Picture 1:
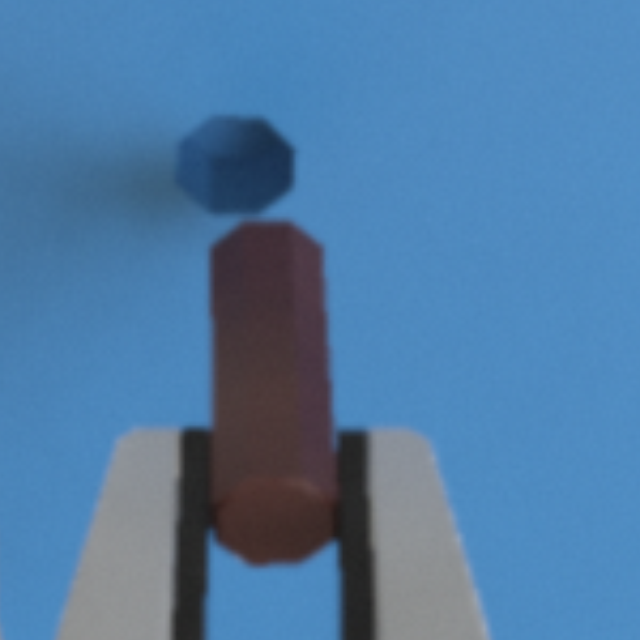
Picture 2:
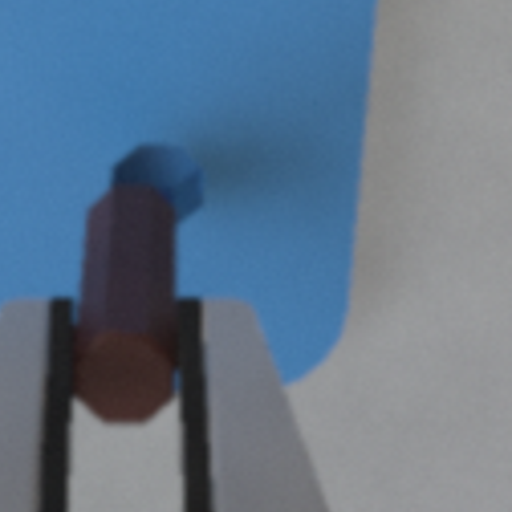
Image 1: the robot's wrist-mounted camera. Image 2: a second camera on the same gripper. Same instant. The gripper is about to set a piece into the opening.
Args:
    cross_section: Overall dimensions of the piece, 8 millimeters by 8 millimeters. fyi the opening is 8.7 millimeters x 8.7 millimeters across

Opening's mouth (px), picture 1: [235, 166]
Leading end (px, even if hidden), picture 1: [266, 260]
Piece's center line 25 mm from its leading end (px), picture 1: [275, 511]
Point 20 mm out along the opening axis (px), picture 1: [230, 334]
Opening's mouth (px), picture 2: [157, 186]
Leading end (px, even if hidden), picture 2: [132, 224]
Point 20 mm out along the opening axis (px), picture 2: [160, 302]
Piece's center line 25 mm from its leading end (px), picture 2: [124, 371]
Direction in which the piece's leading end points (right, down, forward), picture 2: [0.03, -0.28, 0.96]
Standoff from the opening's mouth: 9.5 mm
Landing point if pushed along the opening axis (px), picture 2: [132, 172]
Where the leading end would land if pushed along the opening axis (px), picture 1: [266, 183]
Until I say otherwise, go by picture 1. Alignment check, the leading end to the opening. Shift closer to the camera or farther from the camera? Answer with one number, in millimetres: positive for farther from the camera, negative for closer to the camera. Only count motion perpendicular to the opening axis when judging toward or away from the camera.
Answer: -1.5
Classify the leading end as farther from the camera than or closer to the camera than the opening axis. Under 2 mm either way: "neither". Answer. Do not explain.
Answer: neither
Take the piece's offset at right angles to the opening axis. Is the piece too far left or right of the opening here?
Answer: right
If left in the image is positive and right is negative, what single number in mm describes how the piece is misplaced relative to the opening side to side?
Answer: -2.4 mm
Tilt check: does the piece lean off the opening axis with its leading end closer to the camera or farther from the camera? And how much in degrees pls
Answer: Closer, 3.0°
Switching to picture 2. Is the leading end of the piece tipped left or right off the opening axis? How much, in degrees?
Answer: Right, 1.5°
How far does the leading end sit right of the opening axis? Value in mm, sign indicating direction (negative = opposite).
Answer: -2.3
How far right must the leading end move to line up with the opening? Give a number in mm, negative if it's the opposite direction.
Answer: 2.3
